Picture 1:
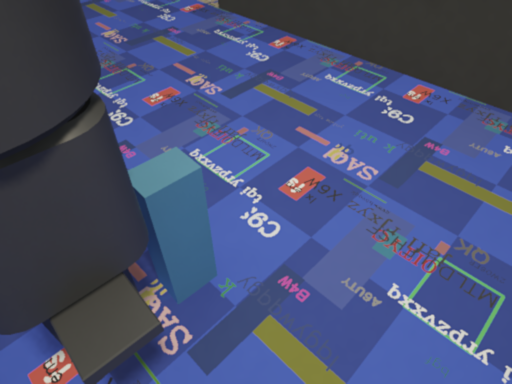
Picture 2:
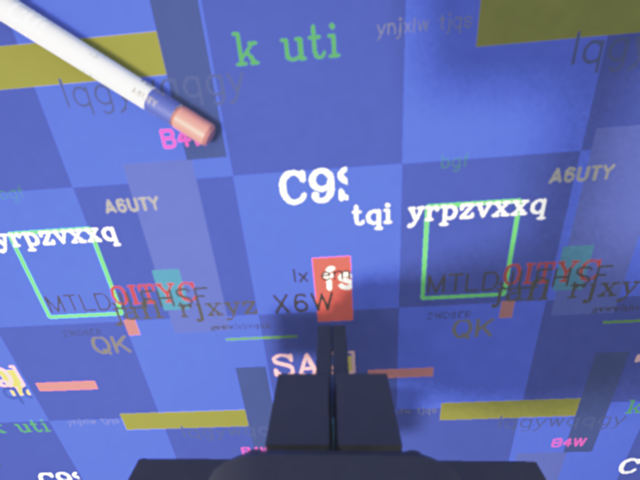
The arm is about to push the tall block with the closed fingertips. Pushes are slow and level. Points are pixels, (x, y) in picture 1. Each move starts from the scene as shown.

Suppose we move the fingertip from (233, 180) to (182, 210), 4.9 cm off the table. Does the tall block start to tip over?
Yes

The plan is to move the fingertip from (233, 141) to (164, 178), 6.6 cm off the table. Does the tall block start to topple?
Yes.
